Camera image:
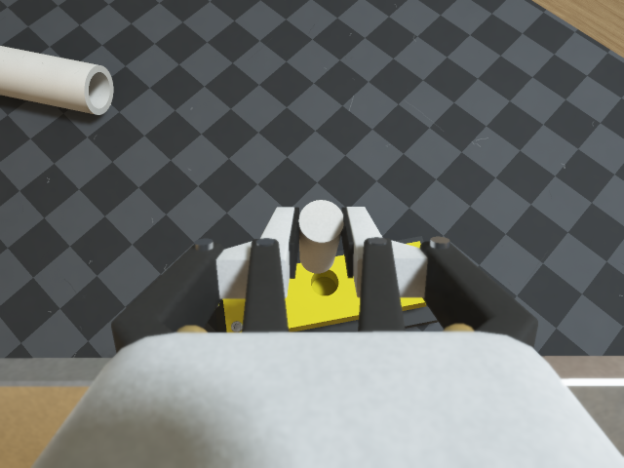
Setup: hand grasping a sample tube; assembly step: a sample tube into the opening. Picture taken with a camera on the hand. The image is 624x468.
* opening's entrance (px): (324, 282)
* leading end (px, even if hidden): (317, 257)
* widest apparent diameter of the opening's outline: 28 px
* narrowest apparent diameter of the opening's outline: 27 px
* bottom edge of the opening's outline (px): (324, 296)
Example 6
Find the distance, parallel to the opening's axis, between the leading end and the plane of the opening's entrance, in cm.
Can't tell exactly from nearly end-on: probably 4.40 to 6.80 cm. A side view would settle it.
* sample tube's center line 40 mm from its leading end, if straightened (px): (317, 222)
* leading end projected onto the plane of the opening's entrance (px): (316, 287)
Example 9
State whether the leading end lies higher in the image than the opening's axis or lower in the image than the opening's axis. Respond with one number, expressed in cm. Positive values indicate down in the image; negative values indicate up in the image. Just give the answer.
+0.26
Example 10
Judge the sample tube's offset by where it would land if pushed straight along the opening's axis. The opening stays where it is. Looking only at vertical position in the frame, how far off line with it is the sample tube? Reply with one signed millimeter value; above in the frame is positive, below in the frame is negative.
-2.6 mm
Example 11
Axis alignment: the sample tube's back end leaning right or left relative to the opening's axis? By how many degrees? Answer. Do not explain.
right, 2°
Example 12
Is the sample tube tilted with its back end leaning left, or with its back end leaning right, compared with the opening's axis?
right
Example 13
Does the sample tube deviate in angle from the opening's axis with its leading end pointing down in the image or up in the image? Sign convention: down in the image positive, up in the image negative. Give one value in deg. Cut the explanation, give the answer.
0
